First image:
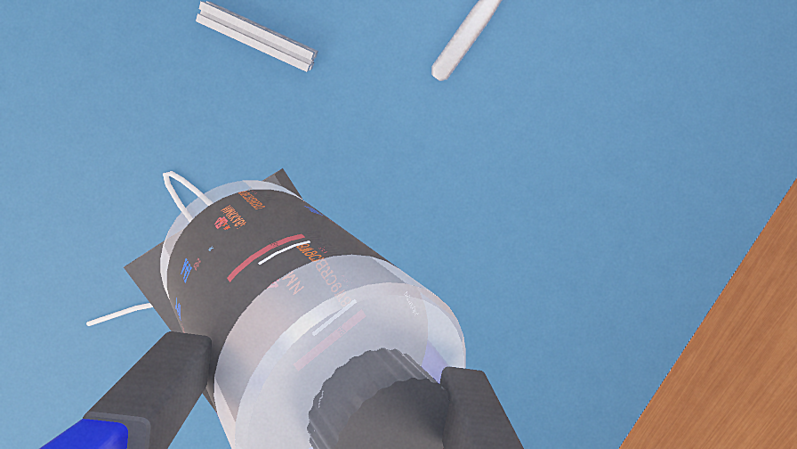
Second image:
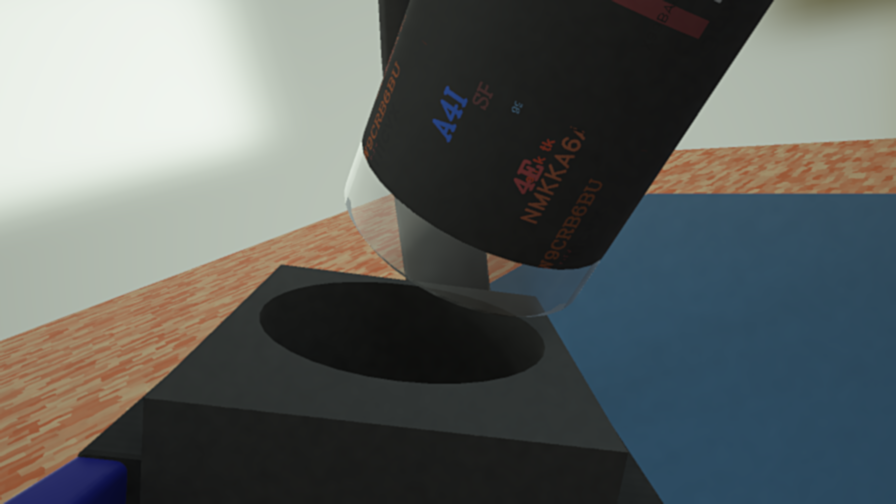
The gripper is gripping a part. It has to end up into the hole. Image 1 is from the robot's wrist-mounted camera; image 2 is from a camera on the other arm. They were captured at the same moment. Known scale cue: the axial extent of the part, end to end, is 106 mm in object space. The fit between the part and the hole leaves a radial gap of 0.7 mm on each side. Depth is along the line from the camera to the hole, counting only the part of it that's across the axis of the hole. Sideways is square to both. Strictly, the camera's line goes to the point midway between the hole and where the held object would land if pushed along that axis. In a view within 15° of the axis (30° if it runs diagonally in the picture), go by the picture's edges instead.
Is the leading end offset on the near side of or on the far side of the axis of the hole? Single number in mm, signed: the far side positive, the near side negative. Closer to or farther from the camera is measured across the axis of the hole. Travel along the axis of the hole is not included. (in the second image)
14.9
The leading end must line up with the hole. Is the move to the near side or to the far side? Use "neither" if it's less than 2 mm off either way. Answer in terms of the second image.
Near side
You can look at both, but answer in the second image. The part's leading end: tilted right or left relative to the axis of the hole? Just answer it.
Left
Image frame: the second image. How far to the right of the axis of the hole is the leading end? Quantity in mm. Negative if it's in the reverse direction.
10.0
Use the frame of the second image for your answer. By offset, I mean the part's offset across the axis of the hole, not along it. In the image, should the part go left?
Yes
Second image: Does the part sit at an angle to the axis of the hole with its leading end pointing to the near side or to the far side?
Far side
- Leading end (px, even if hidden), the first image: [245, 256]
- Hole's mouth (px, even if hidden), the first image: [249, 291]
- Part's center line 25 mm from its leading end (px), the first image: [267, 283]
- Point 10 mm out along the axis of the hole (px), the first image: [245, 298]
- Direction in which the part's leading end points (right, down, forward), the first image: [-0.51, -0.30, 0.80]
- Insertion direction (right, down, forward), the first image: [-0.14, -0.16, 0.98]
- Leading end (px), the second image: [463, 234]
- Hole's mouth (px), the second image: [405, 322]
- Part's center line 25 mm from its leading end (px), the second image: [511, 138]
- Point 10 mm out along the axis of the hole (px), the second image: [411, 276]
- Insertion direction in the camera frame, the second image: [-0.14, 0.97, 0.21]
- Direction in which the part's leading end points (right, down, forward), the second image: [-0.38, 0.77, 0.52]
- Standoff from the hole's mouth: 17.4 mm
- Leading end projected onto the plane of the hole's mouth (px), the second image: [453, 307]
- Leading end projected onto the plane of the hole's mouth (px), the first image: [251, 246]
